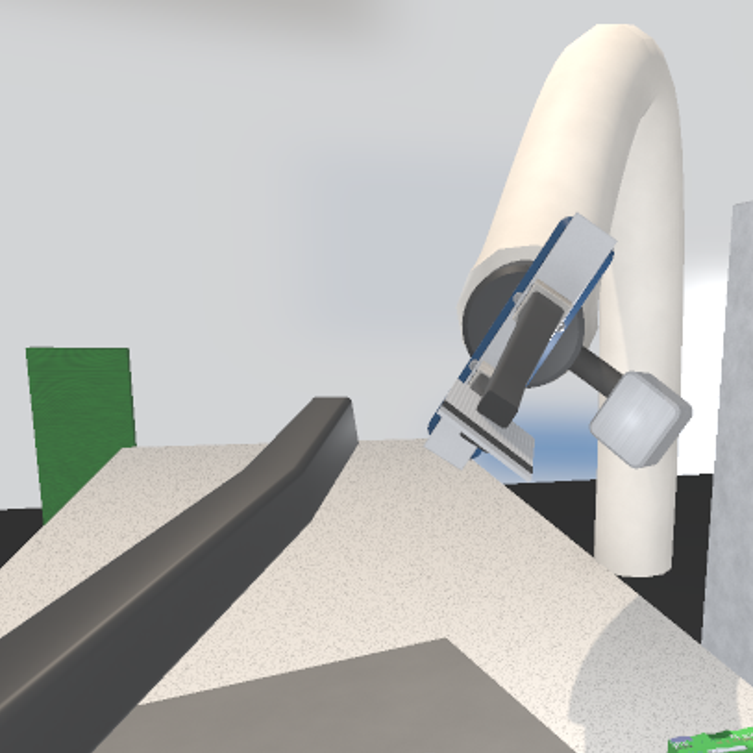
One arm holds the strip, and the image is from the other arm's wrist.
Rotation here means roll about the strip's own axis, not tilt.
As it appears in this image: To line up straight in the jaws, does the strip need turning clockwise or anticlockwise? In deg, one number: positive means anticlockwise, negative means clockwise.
4.9
